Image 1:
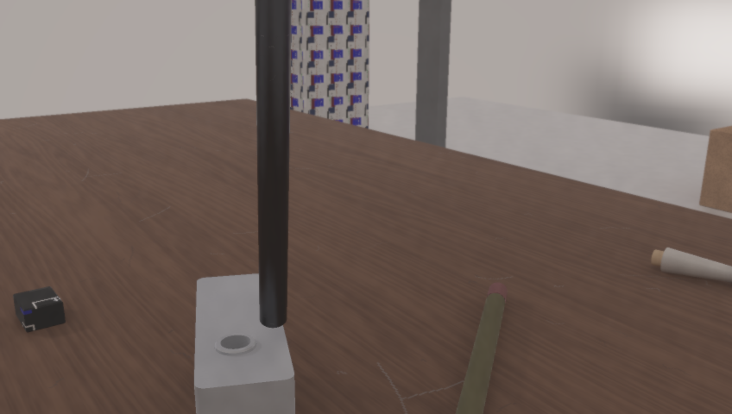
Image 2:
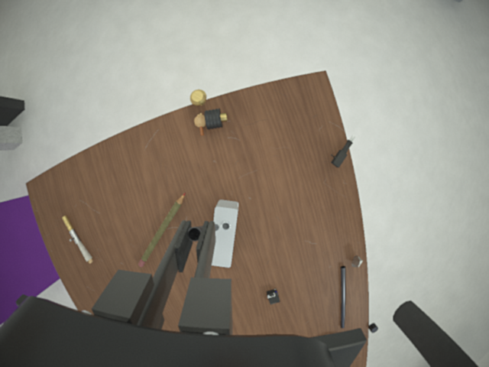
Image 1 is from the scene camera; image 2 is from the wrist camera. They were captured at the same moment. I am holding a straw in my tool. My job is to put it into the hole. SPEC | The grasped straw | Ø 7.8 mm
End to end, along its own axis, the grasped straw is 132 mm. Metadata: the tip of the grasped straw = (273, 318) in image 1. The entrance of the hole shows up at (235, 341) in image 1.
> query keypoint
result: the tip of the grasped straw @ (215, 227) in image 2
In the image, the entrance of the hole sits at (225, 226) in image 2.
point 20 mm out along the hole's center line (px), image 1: (232, 276)
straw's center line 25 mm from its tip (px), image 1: (273, 248)
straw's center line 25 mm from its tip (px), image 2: (213, 228)
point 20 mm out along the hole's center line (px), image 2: (224, 232)
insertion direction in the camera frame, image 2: [-0.01, -0.13, 0.99]
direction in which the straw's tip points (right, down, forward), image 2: [-0.04, 0.17, 0.99]
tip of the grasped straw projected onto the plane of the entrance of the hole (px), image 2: (216, 225)
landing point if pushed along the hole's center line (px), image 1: (273, 336)
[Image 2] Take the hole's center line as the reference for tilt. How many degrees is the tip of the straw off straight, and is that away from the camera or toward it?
17°, away from the camera
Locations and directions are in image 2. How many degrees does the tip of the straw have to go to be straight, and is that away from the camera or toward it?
17°, toward the camera
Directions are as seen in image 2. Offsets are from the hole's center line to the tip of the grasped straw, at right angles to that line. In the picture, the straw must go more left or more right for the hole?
More right
